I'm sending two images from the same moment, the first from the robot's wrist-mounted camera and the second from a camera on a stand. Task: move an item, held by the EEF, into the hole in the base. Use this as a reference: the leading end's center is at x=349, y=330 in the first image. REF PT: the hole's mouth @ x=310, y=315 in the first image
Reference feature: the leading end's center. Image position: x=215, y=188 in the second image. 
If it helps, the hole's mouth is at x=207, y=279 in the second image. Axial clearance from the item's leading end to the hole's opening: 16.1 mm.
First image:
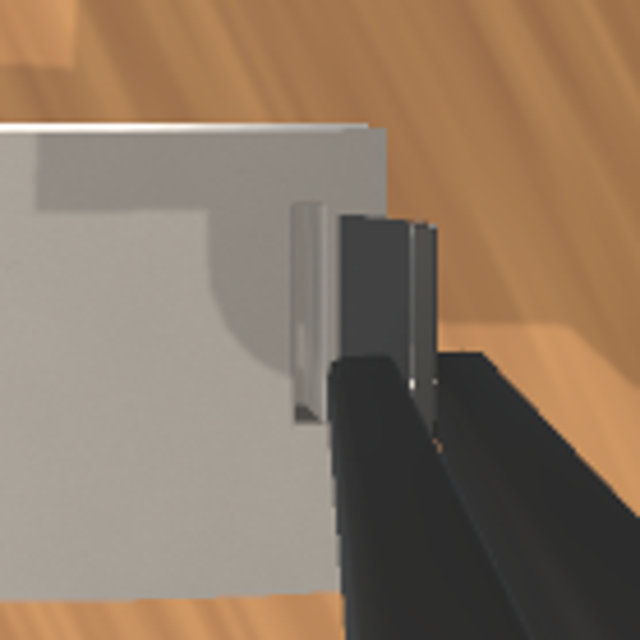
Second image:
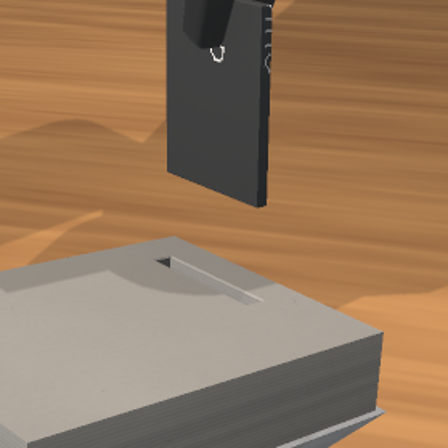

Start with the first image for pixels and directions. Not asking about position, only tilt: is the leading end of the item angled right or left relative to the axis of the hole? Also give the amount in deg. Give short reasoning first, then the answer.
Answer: Leading end at x=349, y=330
30 mm back along its center line: x=418, y=370
If it were straight, that would be at x=431, y=370
The difference has a component of 12.9 px left
At about 11.95 px/mm, that's 12.9 / 11.95 = 1.1 mm
Its back end leans asin(1.1 / 30) = 2° that way, so its leading end points right
Answer: Right, 2°
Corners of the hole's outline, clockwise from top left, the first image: x=294, y=205, x=325, y=205, x=324, y=422, x=294, y=423
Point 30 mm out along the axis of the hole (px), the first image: x=372, y=347
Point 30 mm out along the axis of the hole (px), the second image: x=213, y=107
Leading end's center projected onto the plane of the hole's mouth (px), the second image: x=211, y=278
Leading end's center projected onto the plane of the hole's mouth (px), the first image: x=318, y=315
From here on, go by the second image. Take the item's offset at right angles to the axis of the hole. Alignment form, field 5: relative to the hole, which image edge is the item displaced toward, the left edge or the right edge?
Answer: Right edge
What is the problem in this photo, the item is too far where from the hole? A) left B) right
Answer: B
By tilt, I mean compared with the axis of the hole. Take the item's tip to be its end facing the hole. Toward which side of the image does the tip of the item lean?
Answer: Right
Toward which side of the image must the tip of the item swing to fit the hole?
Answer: Left
